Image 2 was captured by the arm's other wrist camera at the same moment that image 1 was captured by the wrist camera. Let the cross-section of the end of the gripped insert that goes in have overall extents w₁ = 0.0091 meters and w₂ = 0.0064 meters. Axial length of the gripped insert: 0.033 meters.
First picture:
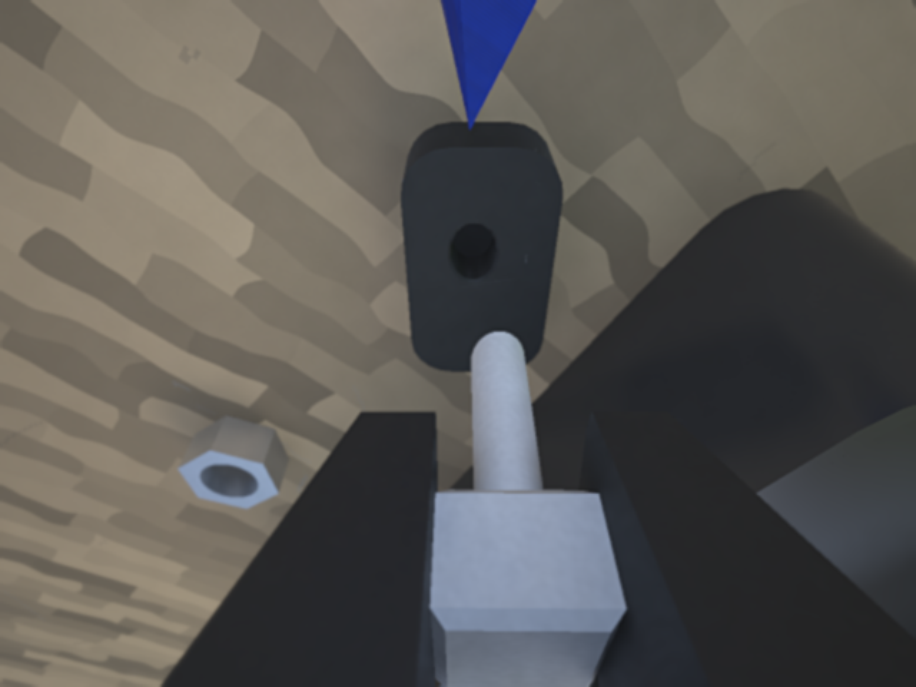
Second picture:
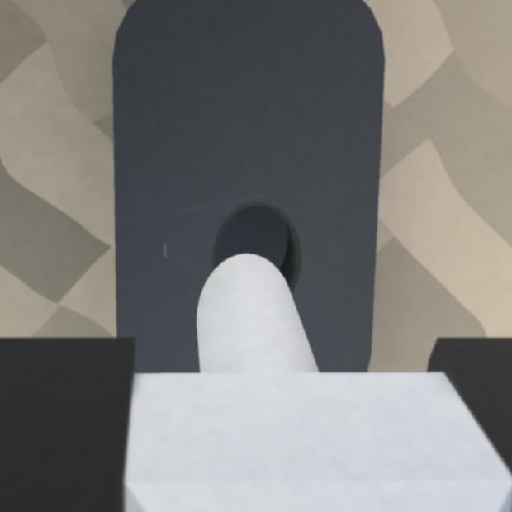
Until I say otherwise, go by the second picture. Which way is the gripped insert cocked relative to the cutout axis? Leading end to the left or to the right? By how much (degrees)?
0°

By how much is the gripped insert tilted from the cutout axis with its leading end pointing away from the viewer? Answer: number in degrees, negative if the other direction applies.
-1

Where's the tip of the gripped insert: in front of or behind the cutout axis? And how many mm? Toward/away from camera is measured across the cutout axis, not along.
in front, 3 mm

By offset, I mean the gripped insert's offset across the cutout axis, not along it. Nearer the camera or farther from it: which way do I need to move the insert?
Farther from it.

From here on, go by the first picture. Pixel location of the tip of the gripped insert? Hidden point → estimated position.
(497, 358)

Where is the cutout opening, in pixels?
(473, 253)

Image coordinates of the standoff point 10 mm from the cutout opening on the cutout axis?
(475, 291)

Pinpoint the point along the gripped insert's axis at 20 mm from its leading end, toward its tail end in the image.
(508, 500)

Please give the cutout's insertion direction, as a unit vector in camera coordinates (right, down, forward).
[0.00, -0.64, 0.77]

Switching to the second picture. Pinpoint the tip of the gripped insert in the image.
(244, 317)

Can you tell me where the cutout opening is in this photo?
(256, 260)

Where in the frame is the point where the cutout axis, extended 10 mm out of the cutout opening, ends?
(266, 296)

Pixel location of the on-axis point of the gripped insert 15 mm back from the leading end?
(266, 419)

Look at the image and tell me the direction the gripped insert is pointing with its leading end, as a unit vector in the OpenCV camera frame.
[-0.01, -0.24, 0.97]

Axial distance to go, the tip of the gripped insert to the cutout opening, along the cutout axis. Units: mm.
21 mm

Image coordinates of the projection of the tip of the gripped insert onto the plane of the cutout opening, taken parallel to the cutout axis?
(228, 235)

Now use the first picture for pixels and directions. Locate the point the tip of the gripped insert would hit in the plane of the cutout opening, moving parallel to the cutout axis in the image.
(489, 266)

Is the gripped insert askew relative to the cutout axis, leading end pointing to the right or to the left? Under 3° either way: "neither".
neither
